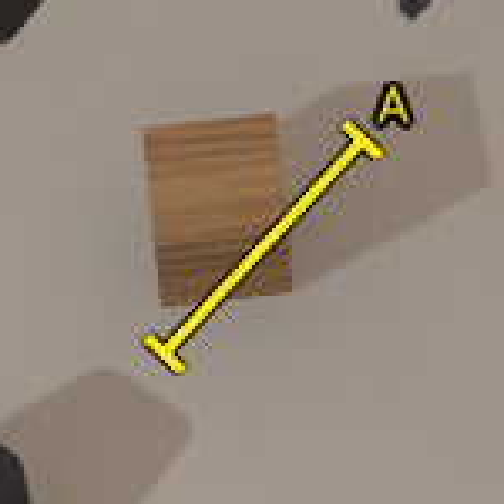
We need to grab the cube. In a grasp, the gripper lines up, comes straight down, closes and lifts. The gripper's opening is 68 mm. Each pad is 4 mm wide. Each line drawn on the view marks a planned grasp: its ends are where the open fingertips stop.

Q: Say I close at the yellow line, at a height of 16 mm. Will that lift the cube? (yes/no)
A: no
